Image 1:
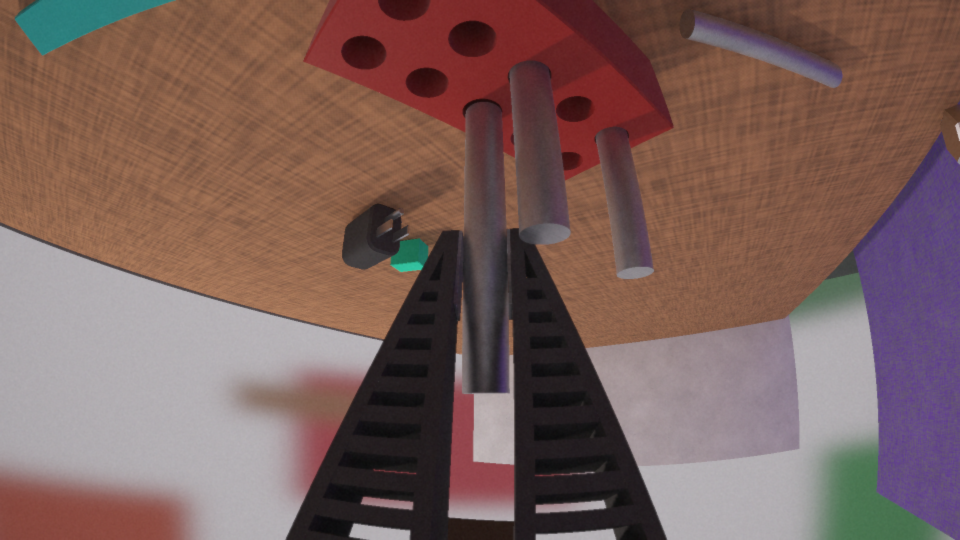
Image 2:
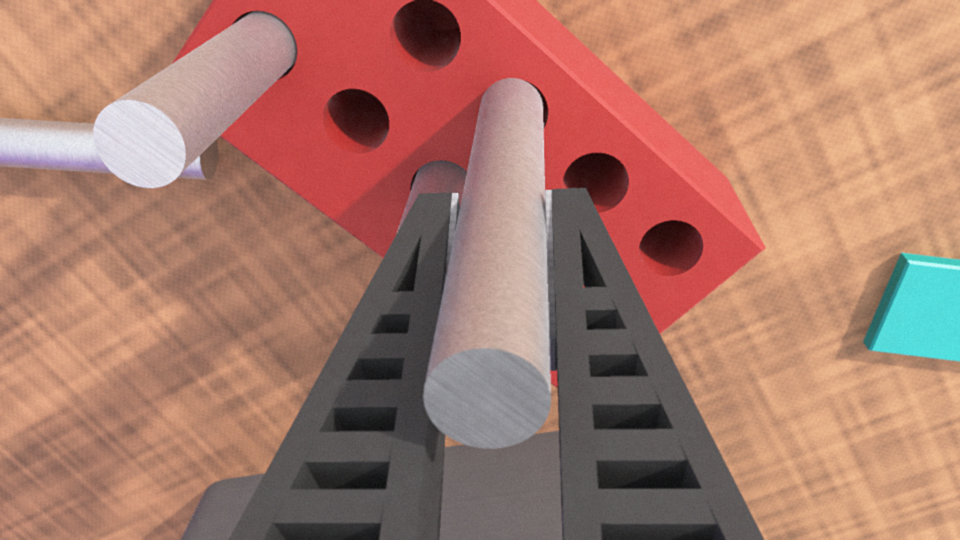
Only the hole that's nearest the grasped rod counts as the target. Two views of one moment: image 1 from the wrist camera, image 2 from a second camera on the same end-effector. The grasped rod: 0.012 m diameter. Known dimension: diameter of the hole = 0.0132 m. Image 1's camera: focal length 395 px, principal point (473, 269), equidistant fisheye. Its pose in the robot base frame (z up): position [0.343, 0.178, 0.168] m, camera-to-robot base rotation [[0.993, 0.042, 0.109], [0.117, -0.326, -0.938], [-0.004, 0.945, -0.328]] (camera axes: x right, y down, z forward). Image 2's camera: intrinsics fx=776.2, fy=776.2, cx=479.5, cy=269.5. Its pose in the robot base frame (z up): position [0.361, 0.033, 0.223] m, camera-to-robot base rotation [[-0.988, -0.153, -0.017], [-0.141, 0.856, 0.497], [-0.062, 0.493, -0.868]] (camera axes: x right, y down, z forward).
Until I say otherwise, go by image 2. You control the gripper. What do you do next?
Move the grasped rod 0.5 mm right and 0.8 mm to the far side. Then slide it straight in.

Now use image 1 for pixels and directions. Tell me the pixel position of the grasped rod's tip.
(483, 114)

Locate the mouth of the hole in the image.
(482, 112)

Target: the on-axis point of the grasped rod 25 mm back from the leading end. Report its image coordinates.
(484, 176)

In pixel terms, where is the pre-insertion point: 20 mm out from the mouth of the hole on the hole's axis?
(482, 160)

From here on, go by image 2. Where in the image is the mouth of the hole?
(514, 112)

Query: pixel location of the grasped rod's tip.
(511, 108)

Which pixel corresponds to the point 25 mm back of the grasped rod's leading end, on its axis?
(507, 156)

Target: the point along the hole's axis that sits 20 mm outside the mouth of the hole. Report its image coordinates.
(511, 150)

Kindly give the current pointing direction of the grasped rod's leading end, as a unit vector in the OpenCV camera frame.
[0.06, -0.49, 0.87]

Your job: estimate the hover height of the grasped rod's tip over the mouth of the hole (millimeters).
0.1

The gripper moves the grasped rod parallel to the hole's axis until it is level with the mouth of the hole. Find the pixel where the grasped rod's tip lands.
(511, 108)

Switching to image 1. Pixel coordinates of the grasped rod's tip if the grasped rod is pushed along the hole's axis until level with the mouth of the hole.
(483, 113)
